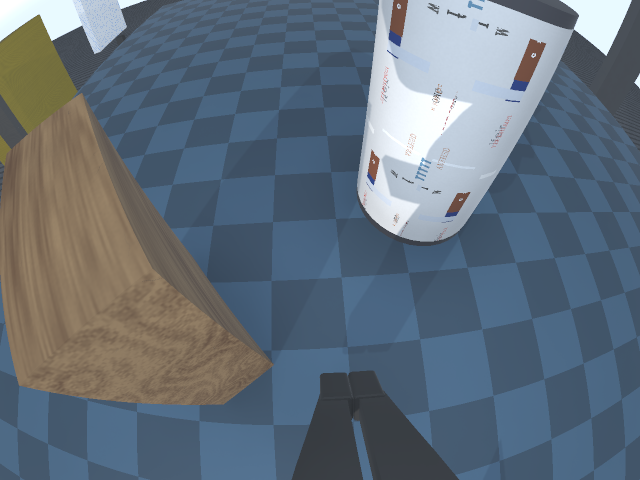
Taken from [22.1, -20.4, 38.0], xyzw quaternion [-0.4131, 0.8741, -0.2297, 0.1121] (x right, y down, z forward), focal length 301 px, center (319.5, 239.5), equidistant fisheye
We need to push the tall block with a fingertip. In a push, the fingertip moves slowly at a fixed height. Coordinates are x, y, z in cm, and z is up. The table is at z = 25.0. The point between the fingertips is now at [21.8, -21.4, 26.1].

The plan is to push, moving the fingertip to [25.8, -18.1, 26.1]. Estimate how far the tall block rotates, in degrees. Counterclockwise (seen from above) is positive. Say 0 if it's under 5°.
-15

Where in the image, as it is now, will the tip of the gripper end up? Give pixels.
[218, 355]

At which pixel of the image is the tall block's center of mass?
[151, 286]
